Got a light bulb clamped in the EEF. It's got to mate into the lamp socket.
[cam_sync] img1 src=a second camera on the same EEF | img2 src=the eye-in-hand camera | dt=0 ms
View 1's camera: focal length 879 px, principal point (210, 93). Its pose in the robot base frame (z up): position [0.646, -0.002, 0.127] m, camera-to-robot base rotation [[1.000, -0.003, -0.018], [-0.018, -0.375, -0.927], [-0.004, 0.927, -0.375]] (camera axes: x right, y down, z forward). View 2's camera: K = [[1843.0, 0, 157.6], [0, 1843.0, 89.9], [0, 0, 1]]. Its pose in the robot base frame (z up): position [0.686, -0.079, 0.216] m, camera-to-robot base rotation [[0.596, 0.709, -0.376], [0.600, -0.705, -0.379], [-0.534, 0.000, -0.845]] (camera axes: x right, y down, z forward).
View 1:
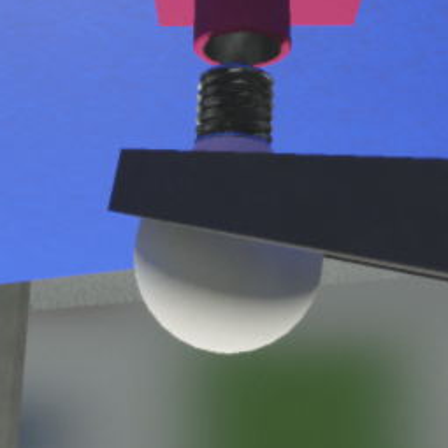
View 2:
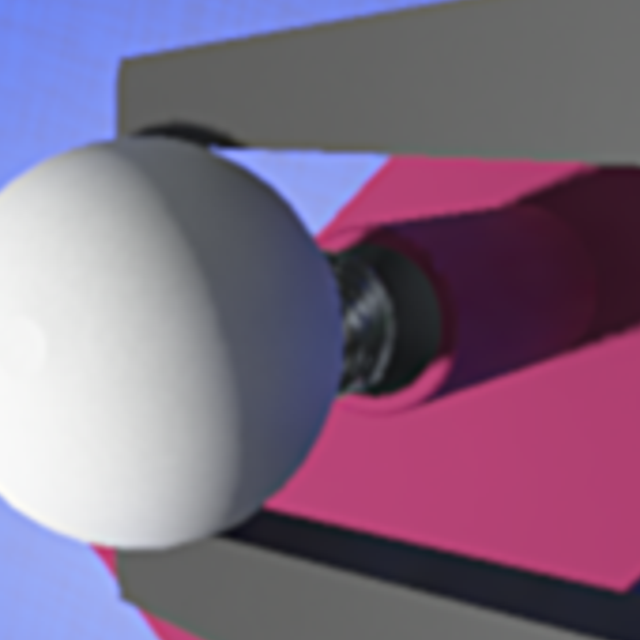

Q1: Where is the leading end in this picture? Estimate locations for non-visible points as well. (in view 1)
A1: (236, 79)

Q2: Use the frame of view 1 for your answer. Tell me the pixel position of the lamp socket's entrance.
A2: (242, 50)

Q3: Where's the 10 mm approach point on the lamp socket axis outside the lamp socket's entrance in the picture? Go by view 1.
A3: (242, 101)

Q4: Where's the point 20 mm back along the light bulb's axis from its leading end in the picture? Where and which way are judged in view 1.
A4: (231, 184)

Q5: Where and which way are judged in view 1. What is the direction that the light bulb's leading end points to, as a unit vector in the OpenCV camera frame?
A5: [0.06, -0.91, 0.42]

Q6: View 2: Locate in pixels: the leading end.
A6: (329, 324)

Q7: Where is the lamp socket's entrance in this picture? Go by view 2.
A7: (369, 320)

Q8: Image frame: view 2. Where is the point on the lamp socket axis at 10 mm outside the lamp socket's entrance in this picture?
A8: (319, 332)

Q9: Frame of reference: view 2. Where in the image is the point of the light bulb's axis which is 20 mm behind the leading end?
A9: (218, 333)

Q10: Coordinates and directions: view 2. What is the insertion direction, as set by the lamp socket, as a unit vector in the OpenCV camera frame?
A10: [0.53, 0.00, 0.85]

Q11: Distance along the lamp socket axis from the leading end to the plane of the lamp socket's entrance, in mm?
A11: 5 mm

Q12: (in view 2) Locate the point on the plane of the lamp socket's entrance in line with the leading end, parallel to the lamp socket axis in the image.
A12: (355, 318)

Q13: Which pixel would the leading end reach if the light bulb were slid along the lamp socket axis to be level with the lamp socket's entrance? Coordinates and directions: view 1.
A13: (236, 52)

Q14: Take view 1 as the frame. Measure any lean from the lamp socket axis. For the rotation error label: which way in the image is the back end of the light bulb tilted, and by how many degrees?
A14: Left, 3°

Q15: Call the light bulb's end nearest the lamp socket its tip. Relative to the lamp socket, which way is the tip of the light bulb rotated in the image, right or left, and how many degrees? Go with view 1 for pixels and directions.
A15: Right, 3 degrees

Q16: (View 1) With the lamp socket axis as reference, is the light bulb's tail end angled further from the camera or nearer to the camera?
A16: Nearer

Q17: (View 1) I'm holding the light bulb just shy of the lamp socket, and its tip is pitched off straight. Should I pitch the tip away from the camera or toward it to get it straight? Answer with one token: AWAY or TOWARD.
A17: TOWARD

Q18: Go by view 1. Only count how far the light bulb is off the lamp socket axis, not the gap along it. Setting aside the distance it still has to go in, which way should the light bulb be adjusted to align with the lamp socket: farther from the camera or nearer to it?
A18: Nearer

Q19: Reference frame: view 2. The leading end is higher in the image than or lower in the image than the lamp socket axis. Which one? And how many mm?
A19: 1 mm higher
